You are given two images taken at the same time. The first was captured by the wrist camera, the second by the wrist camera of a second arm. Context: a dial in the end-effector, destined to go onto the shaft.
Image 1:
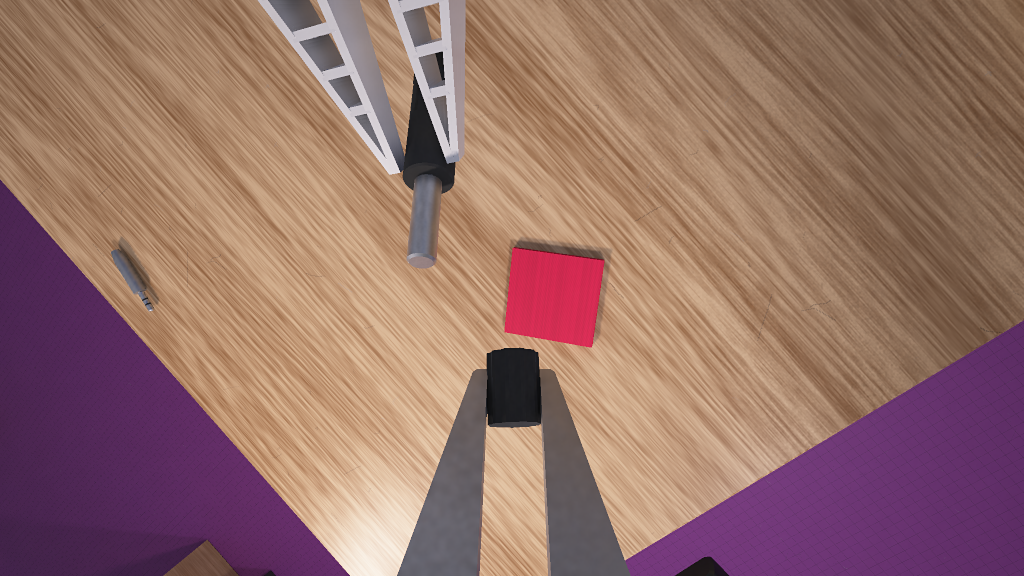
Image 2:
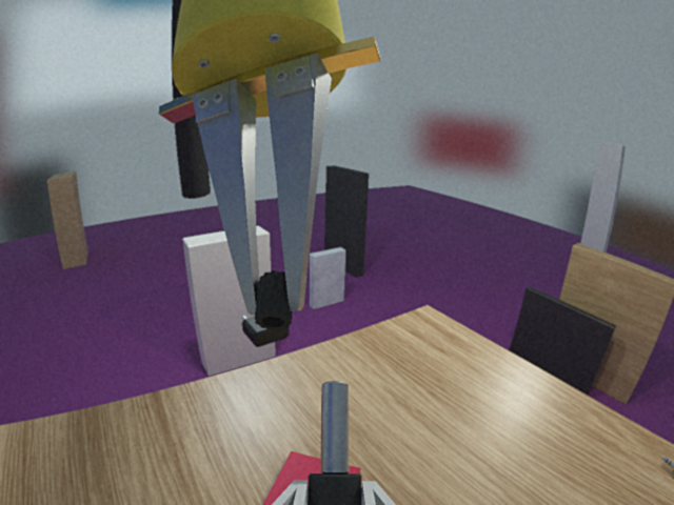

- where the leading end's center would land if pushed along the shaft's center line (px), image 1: [512, 271]
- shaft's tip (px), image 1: [421, 262]
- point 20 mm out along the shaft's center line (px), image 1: [415, 327]
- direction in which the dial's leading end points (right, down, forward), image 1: [-0.03, -0.94, 0.35]
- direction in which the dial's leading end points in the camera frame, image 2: [0.00, 0.79, -0.61]
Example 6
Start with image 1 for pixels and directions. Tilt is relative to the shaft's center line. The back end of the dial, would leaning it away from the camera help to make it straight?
No
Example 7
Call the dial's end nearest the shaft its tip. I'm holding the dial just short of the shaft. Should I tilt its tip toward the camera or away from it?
Away from the camera.
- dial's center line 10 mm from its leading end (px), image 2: [275, 299]
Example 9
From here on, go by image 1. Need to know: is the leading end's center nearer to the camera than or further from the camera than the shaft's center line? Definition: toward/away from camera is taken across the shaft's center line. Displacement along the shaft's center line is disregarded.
further
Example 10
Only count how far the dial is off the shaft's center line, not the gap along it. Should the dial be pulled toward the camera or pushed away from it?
pulled
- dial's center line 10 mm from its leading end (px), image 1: [513, 390]
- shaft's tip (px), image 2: [335, 383]
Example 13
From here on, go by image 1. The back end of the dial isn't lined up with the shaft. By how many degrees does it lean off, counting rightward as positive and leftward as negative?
+2°
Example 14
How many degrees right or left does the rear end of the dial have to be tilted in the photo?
2° left.
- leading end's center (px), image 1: [512, 354]
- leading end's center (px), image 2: [272, 322]
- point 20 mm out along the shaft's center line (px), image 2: [335, 325]
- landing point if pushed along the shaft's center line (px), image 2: [268, 389]
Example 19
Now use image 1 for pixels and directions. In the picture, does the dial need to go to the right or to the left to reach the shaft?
It needs to go to the left.
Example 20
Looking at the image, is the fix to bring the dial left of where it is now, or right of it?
The fix is to bring it left.
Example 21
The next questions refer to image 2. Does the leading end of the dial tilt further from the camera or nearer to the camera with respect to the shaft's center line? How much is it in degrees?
6° nearer
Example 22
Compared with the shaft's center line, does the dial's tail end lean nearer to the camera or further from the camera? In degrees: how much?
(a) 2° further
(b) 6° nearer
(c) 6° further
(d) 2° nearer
c
